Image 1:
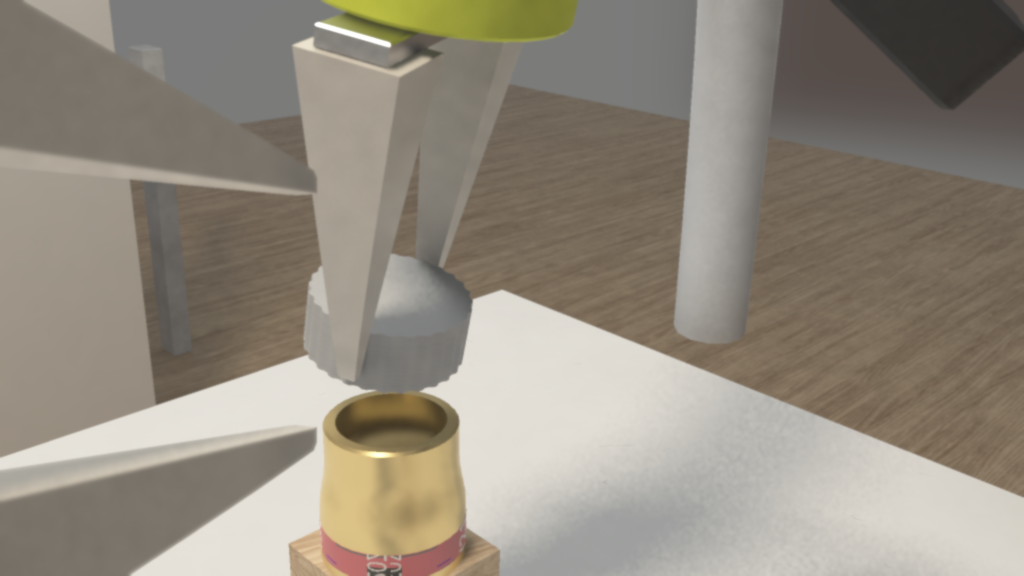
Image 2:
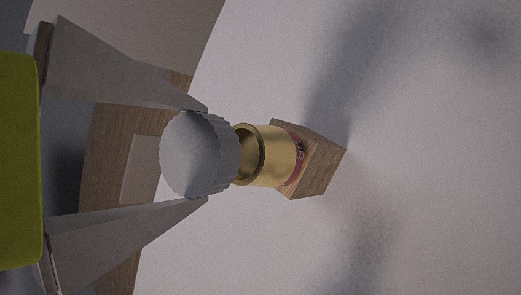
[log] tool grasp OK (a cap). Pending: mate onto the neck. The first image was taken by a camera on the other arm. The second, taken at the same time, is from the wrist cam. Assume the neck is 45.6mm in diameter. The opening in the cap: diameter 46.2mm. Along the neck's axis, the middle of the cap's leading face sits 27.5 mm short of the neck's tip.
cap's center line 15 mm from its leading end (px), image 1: [390, 306]
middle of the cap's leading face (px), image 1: [384, 345]
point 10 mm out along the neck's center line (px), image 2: [229, 153]
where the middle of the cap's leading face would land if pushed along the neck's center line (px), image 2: [238, 156]
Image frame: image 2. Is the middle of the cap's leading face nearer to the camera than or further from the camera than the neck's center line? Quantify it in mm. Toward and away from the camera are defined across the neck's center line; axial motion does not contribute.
further, 1.1 mm
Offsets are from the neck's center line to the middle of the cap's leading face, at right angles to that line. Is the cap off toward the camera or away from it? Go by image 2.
away
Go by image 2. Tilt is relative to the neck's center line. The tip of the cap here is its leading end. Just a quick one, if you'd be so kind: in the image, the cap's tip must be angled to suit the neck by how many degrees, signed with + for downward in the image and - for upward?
+4°
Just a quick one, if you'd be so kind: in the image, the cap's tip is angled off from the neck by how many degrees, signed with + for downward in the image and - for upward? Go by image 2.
-4°
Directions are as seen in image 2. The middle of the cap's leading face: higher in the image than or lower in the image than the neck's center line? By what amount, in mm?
lower, 1.7 mm
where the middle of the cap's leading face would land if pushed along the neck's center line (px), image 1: [386, 420]
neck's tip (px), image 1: [391, 419]
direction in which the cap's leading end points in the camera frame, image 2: [0.48, 0.00, 0.88]
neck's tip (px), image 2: [239, 154]
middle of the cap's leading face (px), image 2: [208, 154]
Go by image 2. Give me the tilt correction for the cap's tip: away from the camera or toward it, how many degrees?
Toward the camera, 11°
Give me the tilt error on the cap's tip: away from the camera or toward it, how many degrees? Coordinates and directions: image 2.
Away from the camera, 11°
